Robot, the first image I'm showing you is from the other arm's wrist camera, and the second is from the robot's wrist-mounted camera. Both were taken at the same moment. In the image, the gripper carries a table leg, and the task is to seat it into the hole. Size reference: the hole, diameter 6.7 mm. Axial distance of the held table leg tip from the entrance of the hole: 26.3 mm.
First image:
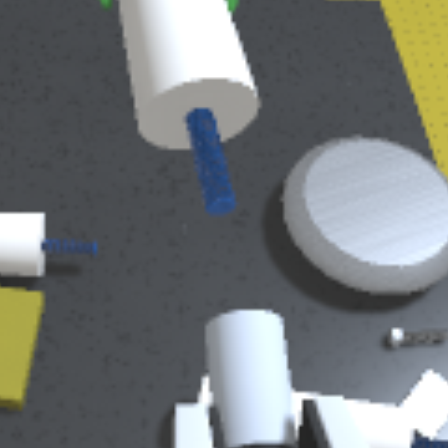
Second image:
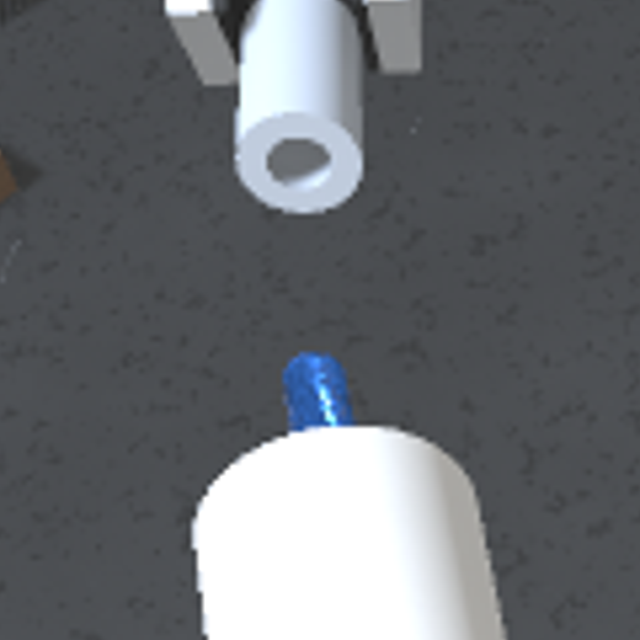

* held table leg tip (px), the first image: (221, 208)
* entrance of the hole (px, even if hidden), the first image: (243, 326)
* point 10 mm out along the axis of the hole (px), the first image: (237, 273)
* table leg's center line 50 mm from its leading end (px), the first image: (172, 8)
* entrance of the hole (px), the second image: (299, 163)
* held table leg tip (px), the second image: (313, 375)
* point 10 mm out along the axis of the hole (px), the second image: (298, 227)
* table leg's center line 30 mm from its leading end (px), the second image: (352, 605)
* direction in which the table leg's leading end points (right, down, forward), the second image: [-0.23, -0.73, 0.64]
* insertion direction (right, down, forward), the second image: [-0.11, -0.80, 0.59]
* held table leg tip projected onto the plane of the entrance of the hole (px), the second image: (315, 196)
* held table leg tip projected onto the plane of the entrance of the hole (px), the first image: (234, 337)
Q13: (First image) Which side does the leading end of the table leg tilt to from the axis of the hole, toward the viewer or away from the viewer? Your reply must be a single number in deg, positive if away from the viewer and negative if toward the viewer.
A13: 6
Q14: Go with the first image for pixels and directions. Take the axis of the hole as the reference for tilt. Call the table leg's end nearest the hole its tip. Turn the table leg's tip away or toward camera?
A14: toward
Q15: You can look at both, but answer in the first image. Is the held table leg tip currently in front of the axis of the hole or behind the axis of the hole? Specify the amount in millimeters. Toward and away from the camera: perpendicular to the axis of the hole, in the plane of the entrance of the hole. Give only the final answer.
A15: behind, 4 mm
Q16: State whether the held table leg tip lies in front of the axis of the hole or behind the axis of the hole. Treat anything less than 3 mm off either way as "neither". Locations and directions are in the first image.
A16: behind
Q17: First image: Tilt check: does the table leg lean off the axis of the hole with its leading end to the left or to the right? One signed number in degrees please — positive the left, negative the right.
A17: -6
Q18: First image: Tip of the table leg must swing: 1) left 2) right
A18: 1
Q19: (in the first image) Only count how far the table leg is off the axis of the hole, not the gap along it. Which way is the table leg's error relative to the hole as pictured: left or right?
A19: Left
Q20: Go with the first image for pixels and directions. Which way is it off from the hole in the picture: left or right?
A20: Left
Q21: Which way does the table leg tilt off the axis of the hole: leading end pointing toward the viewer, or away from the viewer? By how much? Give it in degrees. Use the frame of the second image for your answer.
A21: away, 6 deg
